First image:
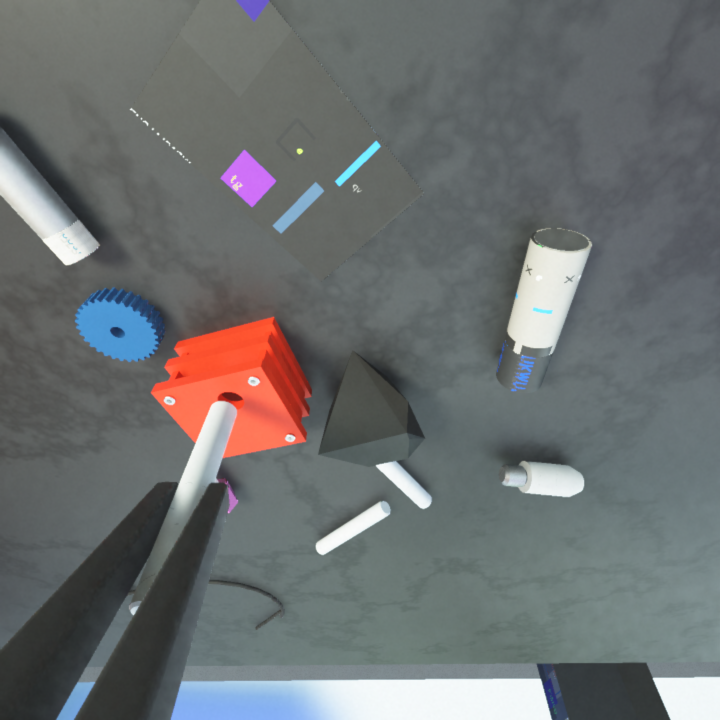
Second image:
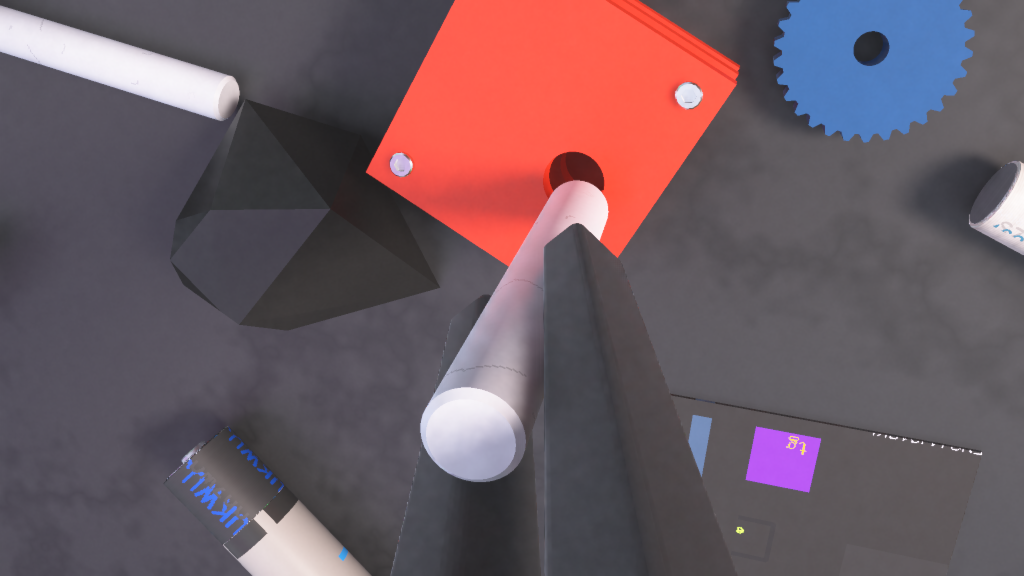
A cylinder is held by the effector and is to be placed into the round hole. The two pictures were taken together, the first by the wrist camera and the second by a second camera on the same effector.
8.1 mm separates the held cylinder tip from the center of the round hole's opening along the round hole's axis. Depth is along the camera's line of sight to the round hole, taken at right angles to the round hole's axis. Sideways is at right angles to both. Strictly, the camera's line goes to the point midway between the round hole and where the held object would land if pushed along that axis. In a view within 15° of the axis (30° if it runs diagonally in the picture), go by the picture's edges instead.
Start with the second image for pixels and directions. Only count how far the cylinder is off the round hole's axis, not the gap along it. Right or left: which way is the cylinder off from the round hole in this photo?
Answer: It's off to the right.
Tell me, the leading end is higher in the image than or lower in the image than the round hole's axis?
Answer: lower
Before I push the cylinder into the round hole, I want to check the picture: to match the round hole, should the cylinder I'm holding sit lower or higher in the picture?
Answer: higher
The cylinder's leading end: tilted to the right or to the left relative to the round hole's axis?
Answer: left
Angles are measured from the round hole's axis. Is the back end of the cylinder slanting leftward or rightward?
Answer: It slants rightward.
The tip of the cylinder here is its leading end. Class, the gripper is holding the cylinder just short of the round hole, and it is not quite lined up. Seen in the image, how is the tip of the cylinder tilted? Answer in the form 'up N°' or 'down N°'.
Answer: up 3°
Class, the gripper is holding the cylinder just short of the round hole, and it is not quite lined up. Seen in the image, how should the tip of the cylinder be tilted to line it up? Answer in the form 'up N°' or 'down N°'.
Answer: down 3°
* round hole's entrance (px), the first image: (230, 401)
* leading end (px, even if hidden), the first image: (224, 409)
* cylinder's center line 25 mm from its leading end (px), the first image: (206, 458)
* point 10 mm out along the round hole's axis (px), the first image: (225, 419)
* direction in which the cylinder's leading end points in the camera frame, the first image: [0.00, -0.60, 0.80]
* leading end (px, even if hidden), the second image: (578, 208)
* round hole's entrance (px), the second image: (573, 182)
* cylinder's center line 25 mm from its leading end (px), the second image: (555, 258)
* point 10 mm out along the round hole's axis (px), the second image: (562, 195)
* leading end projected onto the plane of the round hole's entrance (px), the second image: (586, 198)
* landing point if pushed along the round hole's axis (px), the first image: (229, 395)
